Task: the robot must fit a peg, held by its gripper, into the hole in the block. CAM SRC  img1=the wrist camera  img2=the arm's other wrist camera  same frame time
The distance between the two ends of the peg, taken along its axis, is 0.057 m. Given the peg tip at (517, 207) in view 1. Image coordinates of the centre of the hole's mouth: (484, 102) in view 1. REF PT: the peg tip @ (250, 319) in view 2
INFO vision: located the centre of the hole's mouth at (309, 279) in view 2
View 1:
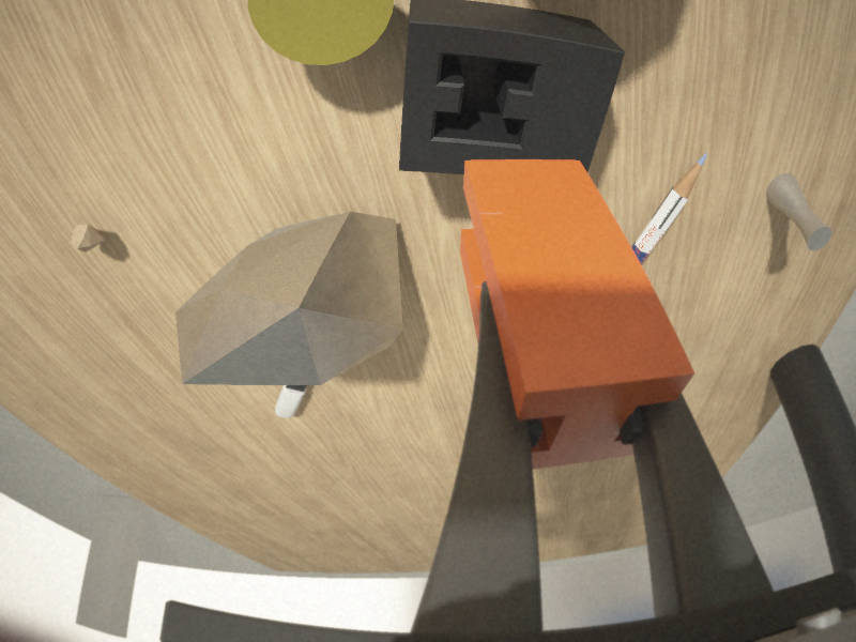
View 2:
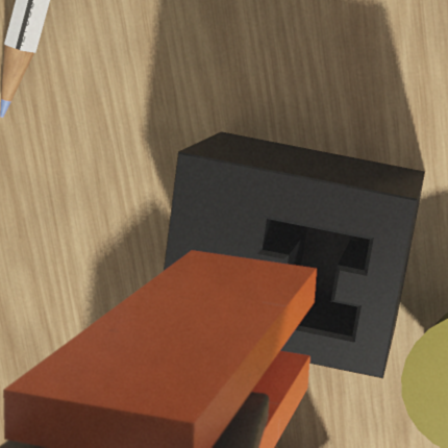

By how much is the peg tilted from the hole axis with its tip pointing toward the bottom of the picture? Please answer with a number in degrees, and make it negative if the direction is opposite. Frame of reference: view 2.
-1.0

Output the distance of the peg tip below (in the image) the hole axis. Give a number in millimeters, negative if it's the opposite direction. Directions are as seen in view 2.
-6.7

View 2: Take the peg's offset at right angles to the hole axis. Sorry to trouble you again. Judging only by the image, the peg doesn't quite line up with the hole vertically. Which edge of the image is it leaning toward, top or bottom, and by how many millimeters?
Top, 6.7 mm

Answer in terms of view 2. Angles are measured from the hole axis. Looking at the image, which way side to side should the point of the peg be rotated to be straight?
Left

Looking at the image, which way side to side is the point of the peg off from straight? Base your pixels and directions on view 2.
Right

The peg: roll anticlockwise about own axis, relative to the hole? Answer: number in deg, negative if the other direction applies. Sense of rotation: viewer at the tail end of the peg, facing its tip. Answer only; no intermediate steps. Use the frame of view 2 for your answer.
4.8

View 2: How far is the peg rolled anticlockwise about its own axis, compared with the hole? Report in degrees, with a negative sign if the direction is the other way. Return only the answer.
4.8

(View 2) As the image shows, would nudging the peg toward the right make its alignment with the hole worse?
No

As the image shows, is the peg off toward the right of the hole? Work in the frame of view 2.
No
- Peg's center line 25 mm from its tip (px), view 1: (545, 283)
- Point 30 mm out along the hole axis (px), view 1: (497, 153)
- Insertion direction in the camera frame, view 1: [-0.01, -0.77, 0.64]
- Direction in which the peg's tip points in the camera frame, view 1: [-0.08, -0.75, 0.66]
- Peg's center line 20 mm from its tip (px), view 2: (210, 365)
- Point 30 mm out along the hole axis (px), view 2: (281, 325)
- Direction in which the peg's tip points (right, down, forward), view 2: [0.15, -0.21, 0.97]
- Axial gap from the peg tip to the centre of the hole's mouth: 43.2 mm
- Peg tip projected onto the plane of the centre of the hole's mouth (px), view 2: (297, 254)
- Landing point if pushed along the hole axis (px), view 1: (494, 122)
